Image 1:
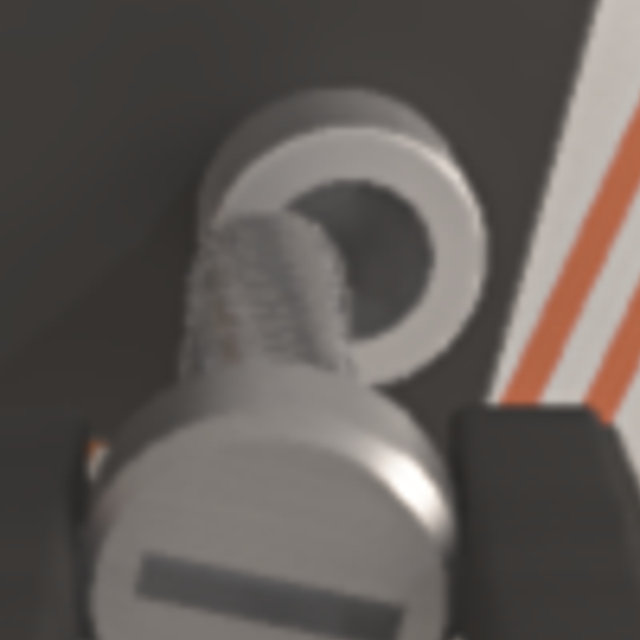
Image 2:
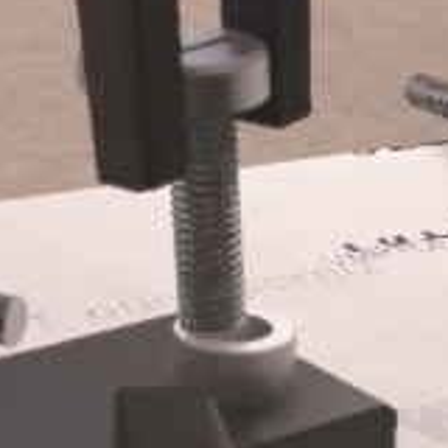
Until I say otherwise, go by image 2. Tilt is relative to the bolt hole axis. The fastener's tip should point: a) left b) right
a

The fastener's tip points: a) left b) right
b

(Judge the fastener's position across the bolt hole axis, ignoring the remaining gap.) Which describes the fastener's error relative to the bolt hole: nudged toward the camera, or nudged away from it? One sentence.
It's nudged toward the camera.

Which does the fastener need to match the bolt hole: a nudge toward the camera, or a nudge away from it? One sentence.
It needs a nudge away from the camera.

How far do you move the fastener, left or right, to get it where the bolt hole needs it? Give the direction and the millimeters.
4 mm right

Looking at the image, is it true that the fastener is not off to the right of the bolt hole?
Yes

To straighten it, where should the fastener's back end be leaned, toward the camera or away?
It should be leaned away from the camera.

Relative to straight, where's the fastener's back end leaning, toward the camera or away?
It's leaning toward the camera.

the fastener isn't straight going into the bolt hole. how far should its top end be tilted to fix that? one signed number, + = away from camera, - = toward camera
+4°
